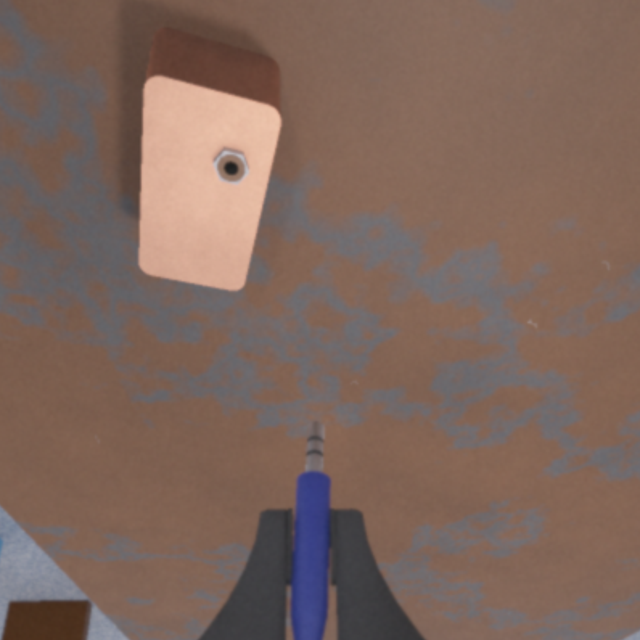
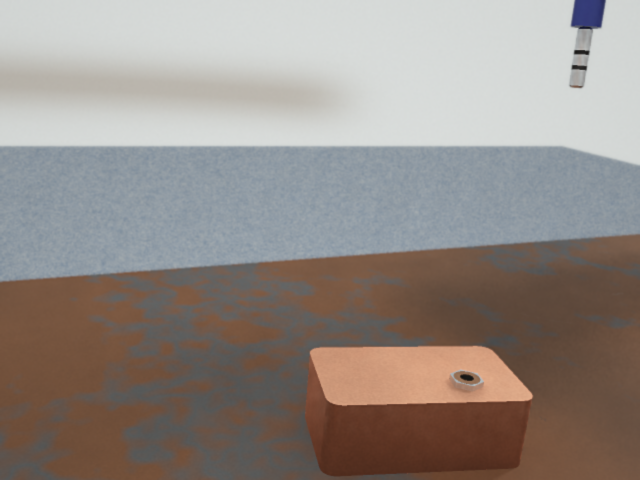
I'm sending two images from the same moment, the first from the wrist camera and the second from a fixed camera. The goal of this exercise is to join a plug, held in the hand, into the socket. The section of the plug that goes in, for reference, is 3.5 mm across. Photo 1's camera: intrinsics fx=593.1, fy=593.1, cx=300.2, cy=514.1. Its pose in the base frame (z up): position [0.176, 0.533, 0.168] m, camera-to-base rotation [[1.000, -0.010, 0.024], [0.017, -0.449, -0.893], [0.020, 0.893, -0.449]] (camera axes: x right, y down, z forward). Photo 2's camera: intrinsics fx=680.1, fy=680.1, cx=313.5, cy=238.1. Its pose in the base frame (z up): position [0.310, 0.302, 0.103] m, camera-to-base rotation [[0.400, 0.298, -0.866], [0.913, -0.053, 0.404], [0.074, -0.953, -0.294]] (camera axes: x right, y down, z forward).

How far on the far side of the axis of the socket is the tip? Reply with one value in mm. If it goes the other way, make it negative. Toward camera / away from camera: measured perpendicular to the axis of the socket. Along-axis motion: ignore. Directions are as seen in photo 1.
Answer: -2
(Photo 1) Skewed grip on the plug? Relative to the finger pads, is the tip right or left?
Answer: Right
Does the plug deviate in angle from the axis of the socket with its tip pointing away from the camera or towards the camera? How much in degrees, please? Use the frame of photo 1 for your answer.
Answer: 2 degrees away
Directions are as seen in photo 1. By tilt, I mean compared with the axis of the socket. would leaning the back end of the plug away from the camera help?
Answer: yes
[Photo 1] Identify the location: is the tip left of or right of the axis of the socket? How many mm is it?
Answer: 21 mm right
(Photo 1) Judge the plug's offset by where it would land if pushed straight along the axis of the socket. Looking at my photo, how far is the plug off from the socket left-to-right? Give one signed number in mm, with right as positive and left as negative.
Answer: +21 mm
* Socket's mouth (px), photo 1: [231, 168]
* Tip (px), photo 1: [315, 424]
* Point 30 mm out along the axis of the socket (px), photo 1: [227, 241]
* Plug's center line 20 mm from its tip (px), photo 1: [312, 506]
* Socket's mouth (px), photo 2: [466, 377]
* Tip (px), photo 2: [575, 87]
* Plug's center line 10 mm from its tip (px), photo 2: [582, 44]
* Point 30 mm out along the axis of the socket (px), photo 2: [481, 285]
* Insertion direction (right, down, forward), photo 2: [-0.07, 0.95, 0.29]
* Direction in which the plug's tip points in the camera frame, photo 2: [-0.08, 0.97, 0.23]
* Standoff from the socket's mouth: 89 mm
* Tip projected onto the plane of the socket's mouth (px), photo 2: [516, 412]
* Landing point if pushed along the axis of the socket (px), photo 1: [305, 163]
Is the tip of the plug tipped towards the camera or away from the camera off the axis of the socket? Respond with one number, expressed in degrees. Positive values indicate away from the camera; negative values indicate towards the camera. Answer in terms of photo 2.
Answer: -4
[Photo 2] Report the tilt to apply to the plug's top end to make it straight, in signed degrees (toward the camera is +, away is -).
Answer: +4°
